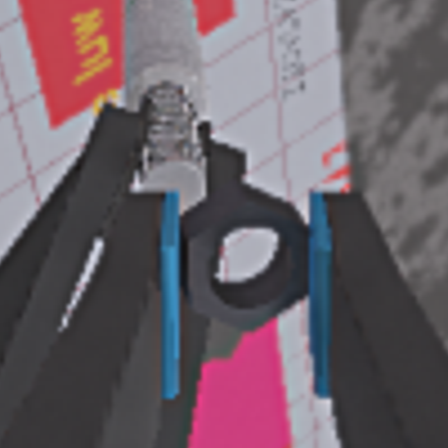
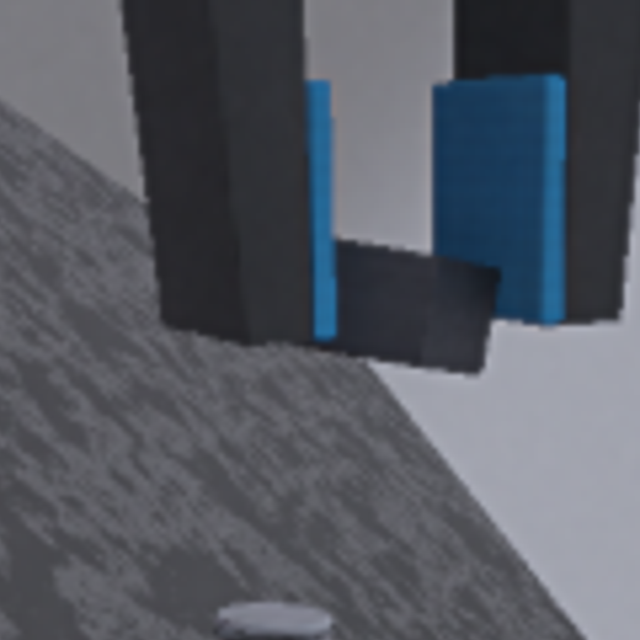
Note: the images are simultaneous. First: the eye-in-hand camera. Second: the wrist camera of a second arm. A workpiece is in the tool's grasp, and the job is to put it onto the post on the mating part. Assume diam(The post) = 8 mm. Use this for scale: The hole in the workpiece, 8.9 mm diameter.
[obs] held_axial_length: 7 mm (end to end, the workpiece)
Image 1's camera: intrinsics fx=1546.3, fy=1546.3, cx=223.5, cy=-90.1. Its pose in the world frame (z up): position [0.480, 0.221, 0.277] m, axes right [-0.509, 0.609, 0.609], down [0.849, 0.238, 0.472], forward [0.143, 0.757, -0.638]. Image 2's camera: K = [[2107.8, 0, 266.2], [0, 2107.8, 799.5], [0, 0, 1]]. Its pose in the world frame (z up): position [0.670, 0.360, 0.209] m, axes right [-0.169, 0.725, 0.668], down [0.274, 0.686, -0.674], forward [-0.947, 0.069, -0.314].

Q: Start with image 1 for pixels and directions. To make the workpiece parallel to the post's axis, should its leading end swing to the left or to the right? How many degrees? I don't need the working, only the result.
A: 8° right
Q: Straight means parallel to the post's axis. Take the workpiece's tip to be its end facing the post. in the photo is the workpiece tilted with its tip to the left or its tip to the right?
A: left
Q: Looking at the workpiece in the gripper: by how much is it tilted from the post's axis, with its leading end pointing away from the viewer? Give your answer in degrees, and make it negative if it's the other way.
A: -1
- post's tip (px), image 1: (173, 190)
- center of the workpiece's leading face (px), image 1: (236, 241)
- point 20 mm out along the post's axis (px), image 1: (179, 263)
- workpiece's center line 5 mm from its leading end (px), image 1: (246, 261)
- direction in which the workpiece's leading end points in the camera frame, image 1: [-0.20, -0.20, 0.96]
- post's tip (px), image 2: (273, 614)
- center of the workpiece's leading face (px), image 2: (368, 357)
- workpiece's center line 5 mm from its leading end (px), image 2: (382, 278)
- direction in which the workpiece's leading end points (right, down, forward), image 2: [-0.17, 0.96, 0.23]
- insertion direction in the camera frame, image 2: [-0.03, 0.96, 0.28]
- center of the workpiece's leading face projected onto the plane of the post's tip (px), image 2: (356, 608)
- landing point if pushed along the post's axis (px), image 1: (226, 184)
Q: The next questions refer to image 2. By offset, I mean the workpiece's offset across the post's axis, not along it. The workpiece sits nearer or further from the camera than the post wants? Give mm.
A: Further, 3.0 mm.
